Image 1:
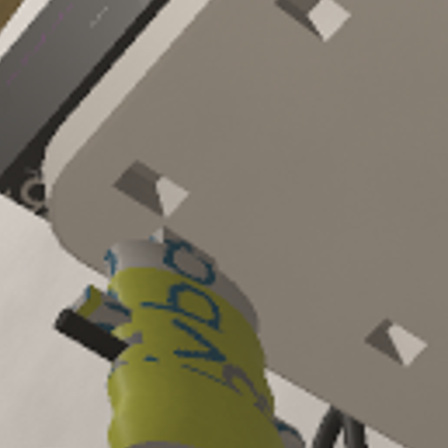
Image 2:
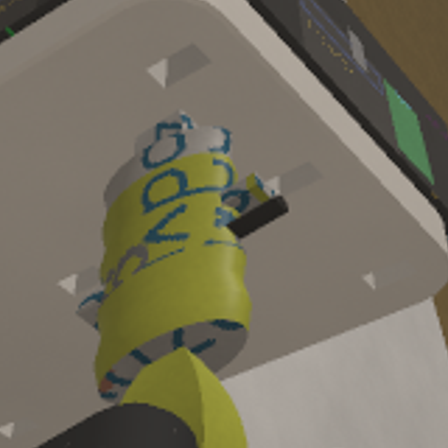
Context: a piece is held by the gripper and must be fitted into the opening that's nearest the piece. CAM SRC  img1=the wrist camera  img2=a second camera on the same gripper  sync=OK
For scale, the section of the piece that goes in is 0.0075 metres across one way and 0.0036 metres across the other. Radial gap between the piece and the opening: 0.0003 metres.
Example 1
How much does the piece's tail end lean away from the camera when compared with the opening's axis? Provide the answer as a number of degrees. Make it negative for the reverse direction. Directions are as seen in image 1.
-3
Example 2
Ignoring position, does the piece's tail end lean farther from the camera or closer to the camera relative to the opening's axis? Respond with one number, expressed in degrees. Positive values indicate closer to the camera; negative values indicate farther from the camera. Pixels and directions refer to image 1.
3
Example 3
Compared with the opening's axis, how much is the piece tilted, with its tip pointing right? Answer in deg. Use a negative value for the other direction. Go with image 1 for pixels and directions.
5
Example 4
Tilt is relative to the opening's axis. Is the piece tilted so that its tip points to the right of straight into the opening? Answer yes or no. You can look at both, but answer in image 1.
yes
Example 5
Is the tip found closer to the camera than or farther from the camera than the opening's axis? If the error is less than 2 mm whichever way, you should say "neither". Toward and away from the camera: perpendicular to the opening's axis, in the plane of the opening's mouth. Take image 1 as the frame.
neither
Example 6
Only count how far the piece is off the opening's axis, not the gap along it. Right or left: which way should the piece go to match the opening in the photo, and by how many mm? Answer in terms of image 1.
Left, 1.0 mm
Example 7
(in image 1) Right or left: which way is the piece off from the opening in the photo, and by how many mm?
Right, 1.0 mm
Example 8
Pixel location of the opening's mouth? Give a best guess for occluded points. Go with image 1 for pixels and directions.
(151, 189)
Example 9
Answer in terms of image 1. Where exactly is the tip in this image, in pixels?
(178, 252)
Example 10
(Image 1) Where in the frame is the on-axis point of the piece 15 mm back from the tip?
(188, 339)
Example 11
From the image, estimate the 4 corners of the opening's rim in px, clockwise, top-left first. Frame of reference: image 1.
(135, 159), (189, 193), (165, 219), (112, 186)
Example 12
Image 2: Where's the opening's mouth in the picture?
(178, 66)
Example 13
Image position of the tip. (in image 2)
(166, 130)
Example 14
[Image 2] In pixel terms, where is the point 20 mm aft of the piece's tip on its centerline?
(169, 244)
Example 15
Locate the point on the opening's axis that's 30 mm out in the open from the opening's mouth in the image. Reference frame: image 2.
(171, 240)
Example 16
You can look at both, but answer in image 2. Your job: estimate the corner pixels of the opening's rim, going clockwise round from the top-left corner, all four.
(145, 69), (193, 42), (212, 62), (165, 88)
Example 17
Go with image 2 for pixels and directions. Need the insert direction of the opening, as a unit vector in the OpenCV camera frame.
[0.02, -0.63, 0.78]
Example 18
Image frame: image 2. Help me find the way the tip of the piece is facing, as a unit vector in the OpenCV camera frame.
[-0.03, -0.55, 0.83]
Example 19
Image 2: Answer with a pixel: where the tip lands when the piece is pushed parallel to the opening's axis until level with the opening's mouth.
(170, 71)
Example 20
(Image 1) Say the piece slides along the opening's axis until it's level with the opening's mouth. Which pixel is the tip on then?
(161, 195)
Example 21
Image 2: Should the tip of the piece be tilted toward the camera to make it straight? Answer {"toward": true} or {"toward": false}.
{"toward": true}
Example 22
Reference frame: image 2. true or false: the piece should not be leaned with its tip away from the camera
true
